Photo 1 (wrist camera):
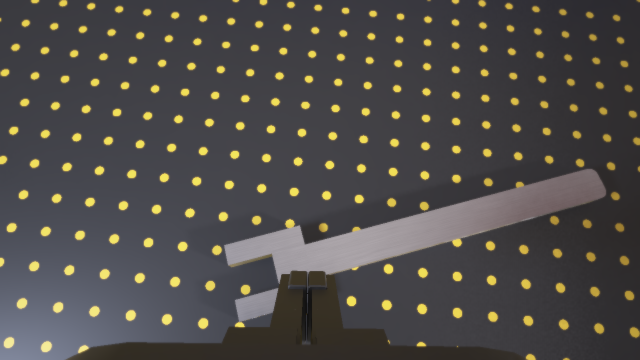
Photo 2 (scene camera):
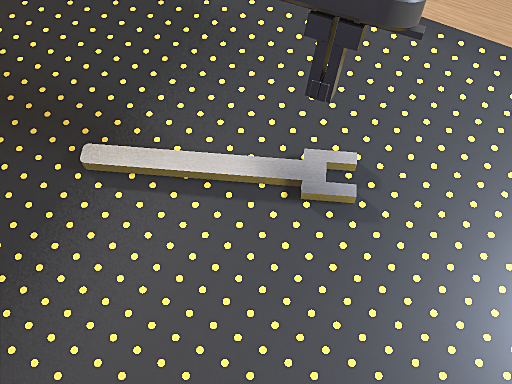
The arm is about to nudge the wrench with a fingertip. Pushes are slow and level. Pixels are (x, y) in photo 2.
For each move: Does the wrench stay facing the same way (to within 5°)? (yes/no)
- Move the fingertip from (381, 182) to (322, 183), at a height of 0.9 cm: yes
